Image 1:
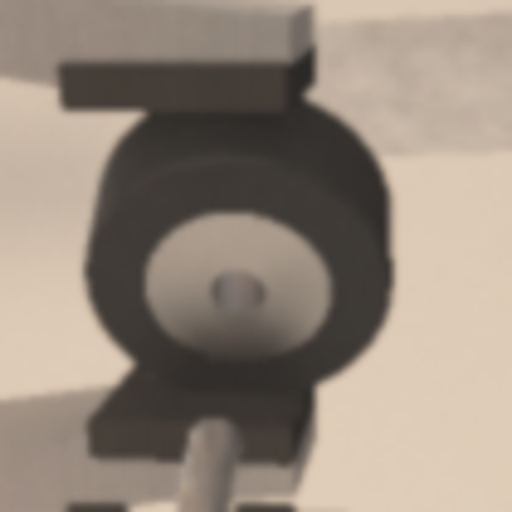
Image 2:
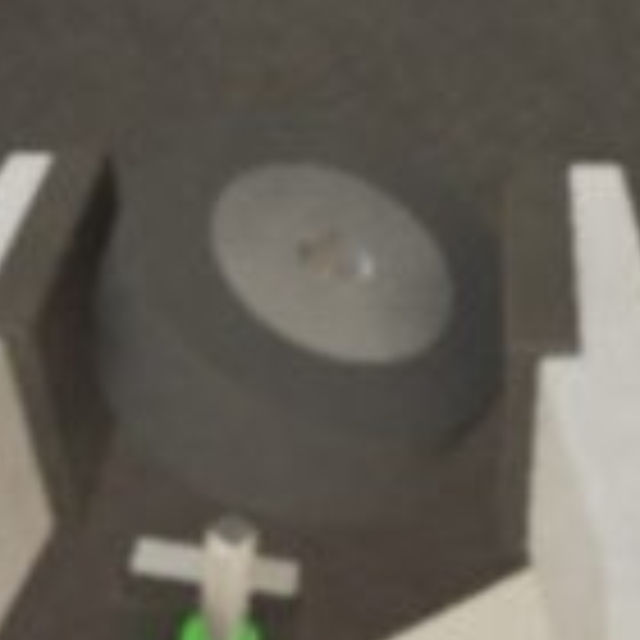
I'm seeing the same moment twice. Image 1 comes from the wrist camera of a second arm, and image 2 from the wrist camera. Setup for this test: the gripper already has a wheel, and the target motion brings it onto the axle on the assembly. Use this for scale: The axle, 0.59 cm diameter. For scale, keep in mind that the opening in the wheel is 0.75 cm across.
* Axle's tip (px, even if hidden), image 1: [216, 438]
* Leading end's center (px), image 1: [237, 291]
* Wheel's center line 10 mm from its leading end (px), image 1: [242, 244]
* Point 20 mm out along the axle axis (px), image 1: [231, 357]
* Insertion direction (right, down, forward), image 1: [-0.06, 0.59, -0.80]
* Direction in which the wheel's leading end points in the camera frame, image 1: [-0.05, 0.78, -0.62]
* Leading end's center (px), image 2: [278, 355]
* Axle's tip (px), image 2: [232, 531]
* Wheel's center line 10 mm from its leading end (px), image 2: [313, 296]
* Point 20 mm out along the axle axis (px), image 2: [244, 430]
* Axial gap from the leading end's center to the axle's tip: 33.6 mm
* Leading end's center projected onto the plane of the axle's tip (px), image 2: [254, 535]
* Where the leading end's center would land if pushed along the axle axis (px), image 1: [214, 417]
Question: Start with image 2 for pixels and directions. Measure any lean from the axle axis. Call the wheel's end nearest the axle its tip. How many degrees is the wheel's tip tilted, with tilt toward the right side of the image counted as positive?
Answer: -15°
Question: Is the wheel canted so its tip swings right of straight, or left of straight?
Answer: Left
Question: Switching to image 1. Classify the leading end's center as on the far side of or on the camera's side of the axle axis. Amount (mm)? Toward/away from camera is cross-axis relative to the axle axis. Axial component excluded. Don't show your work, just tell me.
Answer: 2.6 mm to the camera's side
